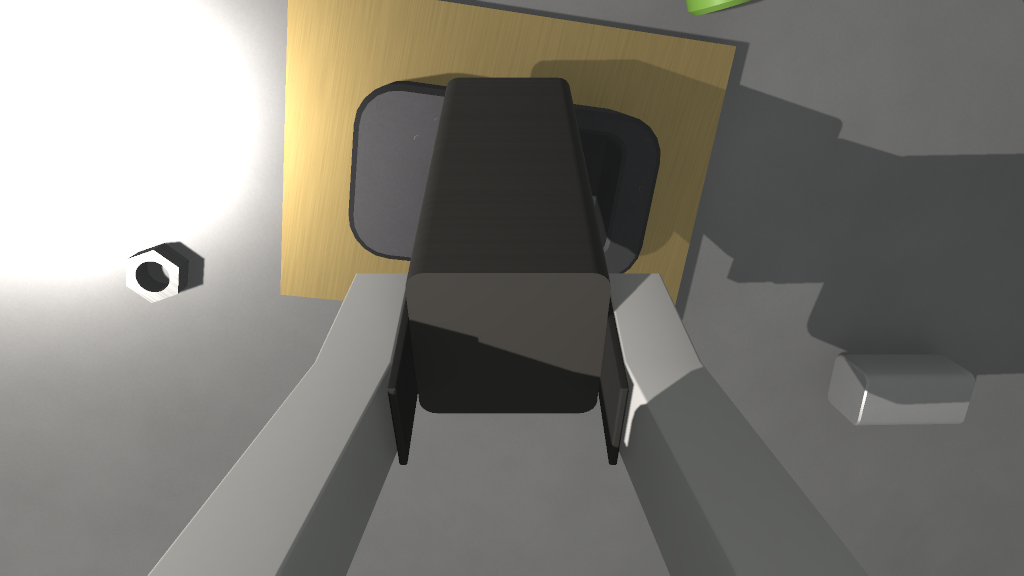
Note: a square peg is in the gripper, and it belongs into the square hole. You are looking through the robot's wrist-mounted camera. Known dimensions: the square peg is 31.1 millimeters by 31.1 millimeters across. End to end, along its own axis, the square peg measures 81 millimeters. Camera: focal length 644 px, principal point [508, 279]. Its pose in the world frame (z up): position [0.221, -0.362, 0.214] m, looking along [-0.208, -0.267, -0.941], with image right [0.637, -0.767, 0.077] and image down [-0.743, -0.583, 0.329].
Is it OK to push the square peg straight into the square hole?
No. Tilt the square peg's tail end 4° to the right and 18° toward the top of the picture, pivoting on its tip. Turn it 9° clockwise, as seen from its tail end. Shift the square peg 13.8 mm to the right and 17.1 mm toward the bottom of the picture. Then slide it straight in.
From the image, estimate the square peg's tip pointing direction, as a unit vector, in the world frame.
[0.29, 0.14, -0.95]
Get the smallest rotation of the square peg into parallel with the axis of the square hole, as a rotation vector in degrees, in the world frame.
[-8, 17, 0]
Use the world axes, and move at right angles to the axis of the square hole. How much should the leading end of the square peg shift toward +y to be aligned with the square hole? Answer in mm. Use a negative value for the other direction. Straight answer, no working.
-21.5
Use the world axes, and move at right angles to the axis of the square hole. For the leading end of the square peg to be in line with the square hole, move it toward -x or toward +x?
-x
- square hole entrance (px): [554, 193]
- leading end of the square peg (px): [508, 135]
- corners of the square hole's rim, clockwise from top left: [501, 121], [626, 138], [603, 258], [485, 245]
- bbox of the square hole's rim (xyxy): [485, 121, 626, 258]
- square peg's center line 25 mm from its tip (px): [508, 182]
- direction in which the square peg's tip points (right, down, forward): [0.00, -0.61, 0.80]
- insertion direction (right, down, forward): [-0.08, -0.33, 0.94]
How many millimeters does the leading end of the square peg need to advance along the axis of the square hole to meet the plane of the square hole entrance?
Hard to tell from nearly end-on: about 3 to 23 mm. A side view would settle it.
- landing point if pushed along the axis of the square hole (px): [505, 132]
